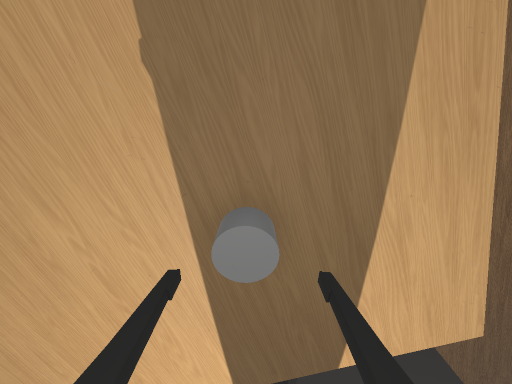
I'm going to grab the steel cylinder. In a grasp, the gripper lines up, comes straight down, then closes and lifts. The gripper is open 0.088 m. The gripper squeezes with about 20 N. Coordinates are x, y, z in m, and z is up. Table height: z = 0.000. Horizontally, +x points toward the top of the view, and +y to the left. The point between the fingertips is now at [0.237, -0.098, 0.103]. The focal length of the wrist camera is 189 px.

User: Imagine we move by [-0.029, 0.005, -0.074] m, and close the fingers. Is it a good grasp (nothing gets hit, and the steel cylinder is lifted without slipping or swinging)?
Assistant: Yes

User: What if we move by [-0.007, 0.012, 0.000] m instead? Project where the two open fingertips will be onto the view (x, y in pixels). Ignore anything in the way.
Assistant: [163, 282] and [298, 284]

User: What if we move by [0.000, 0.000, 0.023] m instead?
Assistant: [164, 306] and [332, 308]
